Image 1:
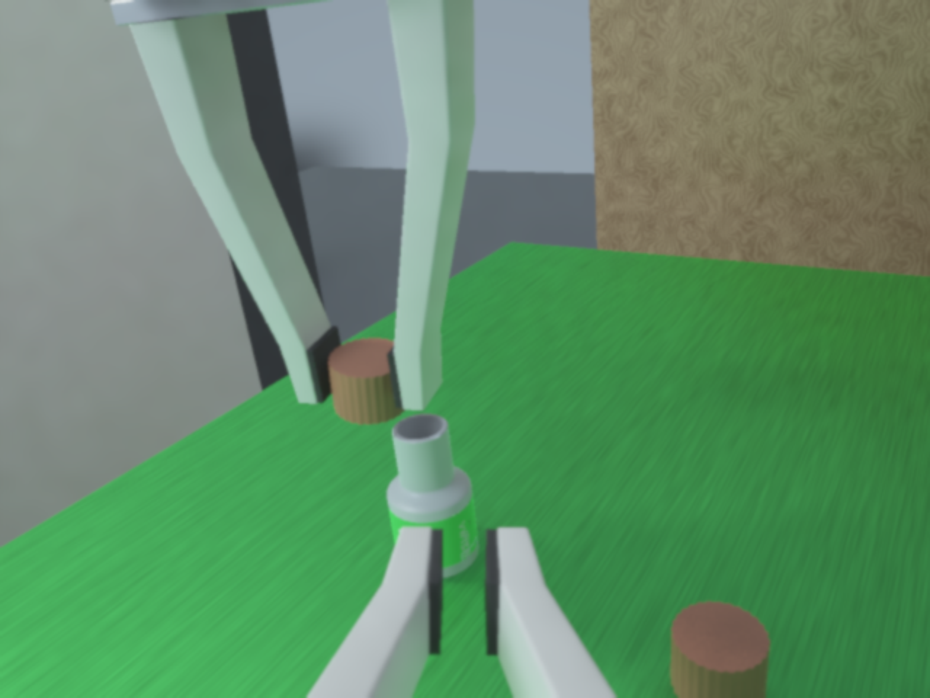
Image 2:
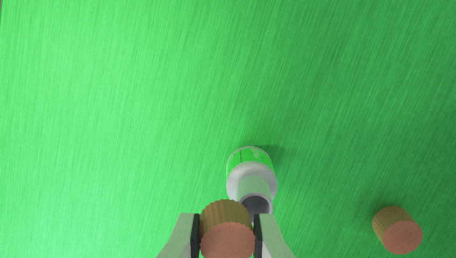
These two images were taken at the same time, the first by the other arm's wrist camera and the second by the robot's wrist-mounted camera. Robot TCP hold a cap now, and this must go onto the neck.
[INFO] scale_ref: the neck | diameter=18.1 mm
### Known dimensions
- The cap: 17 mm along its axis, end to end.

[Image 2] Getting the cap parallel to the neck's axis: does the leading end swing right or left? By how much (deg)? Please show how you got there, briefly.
Leading end at (224, 220)
10 mm back along its center line: (226, 234)
If it were straight, that would be at (223, 233)
The difference has a component of 2.5 px right
At about 2.28 px/mm, that's 2.5 / 2.28 = 1.1 mm
Its tail end leans asin(1.1 / 10) = 6° that way, so its leading end points left
So: right, 6 degrees
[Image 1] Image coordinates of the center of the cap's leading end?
(371, 402)
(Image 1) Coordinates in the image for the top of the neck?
(419, 427)
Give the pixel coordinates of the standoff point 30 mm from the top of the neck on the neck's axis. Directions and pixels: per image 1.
(407, 342)
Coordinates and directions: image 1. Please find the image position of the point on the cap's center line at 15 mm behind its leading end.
(368, 362)
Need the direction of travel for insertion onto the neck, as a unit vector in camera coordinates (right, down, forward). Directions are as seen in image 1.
[0.10, 0.91, 0.41]
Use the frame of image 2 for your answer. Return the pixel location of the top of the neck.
(254, 209)
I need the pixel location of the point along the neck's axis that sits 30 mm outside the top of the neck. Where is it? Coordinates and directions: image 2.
(259, 247)
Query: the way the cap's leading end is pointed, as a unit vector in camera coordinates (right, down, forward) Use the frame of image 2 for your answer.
[-0.11, -0.37, 0.92]
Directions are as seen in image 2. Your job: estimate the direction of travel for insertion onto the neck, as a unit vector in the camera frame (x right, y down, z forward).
[0.01, -0.30, 0.95]
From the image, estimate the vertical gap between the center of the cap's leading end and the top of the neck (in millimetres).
8.8 mm
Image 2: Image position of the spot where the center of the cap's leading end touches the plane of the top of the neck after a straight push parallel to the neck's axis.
(224, 211)
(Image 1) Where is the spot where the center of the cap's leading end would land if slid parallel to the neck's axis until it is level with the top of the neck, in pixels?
(376, 426)
